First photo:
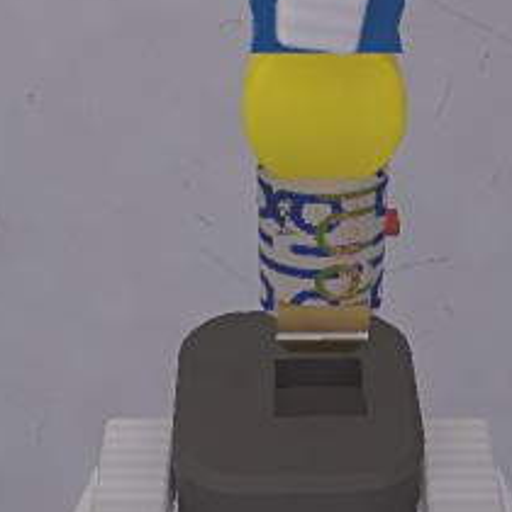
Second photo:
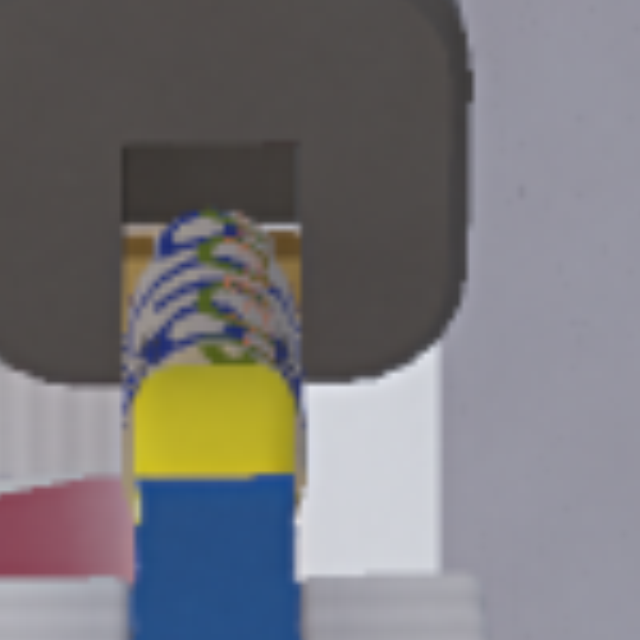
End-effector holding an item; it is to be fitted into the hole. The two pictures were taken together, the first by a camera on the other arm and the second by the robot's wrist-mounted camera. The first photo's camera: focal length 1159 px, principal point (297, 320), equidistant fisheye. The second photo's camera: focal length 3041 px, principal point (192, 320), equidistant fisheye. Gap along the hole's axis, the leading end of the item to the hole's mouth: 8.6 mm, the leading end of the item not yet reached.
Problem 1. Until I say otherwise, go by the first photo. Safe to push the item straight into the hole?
Yes. It's lined up and straight, so push it straight in.
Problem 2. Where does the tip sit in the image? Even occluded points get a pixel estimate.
(320, 333)
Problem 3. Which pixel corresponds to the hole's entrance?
(319, 384)
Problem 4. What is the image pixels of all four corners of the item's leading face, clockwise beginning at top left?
(289, 315), (349, 314), (352, 352), (290, 353)
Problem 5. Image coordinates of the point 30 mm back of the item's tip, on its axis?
(323, 123)
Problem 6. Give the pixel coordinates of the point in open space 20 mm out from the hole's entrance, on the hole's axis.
(321, 260)
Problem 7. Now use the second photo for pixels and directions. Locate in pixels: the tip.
(212, 280)
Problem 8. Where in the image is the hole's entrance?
(211, 225)
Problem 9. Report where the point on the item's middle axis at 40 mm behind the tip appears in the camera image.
(216, 599)
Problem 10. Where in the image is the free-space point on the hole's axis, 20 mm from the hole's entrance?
(213, 358)
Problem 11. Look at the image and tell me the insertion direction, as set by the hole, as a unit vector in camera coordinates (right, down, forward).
[0.00, -0.44, 0.90]
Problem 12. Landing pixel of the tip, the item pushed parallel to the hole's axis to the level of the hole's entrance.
(211, 225)
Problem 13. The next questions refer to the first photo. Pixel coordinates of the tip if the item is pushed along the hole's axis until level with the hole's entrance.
(319, 384)
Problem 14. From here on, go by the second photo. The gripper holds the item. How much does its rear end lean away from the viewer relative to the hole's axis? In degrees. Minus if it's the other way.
0
